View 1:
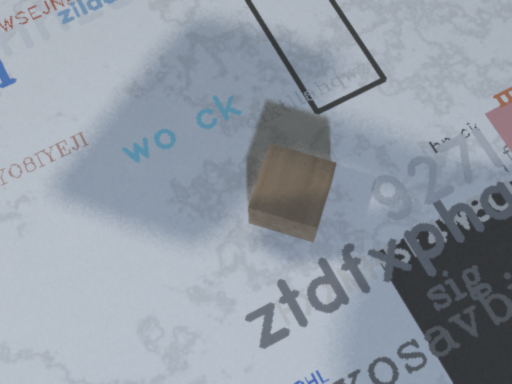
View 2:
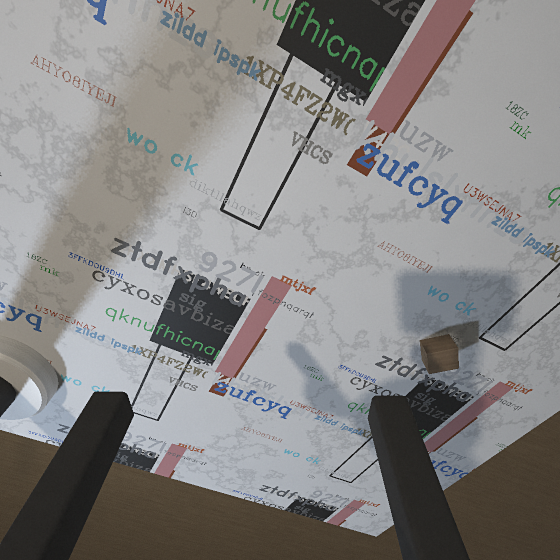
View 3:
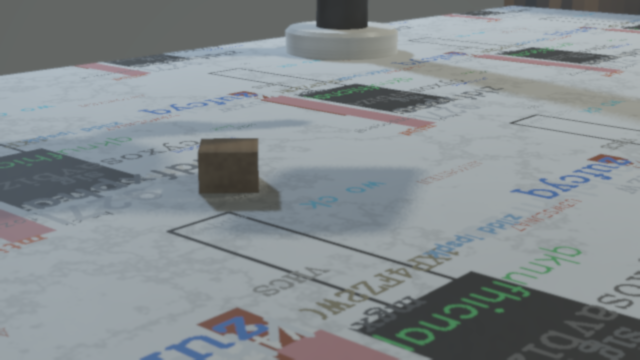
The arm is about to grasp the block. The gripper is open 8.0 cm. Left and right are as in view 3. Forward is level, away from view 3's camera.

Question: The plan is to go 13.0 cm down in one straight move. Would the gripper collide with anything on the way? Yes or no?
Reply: No
